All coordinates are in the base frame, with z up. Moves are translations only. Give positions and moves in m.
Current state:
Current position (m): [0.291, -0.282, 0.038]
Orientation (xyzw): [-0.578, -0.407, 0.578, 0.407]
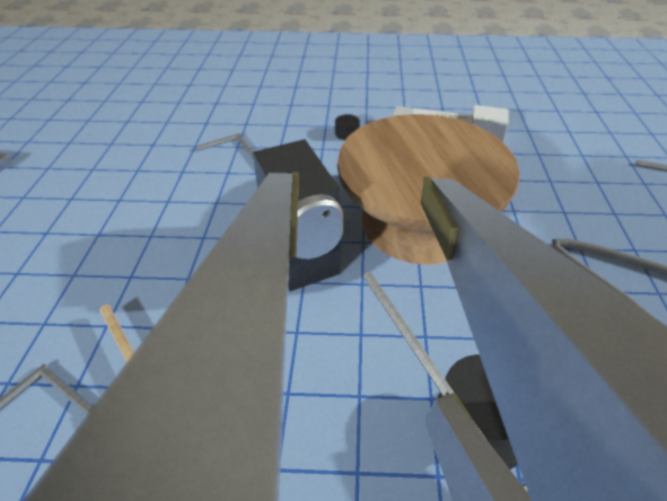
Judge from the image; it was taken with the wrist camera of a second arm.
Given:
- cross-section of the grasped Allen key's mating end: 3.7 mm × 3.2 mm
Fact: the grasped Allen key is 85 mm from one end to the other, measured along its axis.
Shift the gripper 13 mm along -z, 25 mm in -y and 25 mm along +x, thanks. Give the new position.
[0.316, -0.307, 0.025]
